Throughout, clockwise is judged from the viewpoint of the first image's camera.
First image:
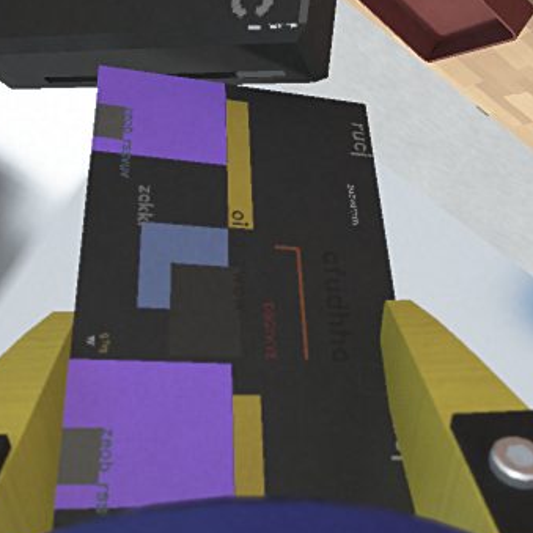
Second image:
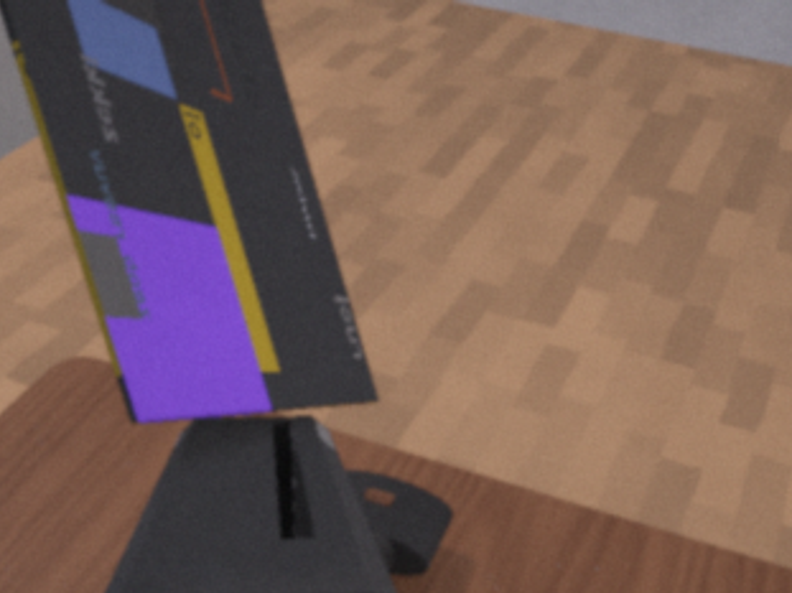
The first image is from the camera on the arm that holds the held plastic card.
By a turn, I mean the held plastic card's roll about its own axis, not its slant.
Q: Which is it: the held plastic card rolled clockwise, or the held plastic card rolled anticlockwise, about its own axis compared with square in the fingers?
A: clockwise
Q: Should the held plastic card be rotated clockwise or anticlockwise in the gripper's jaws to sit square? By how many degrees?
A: 12° anticlockwise
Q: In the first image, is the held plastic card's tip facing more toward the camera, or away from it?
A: away
